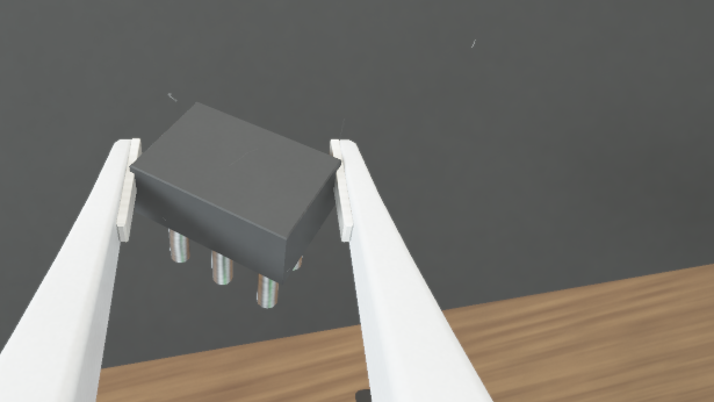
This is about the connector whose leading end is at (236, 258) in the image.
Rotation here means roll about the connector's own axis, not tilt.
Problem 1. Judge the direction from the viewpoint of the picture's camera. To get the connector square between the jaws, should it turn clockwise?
No
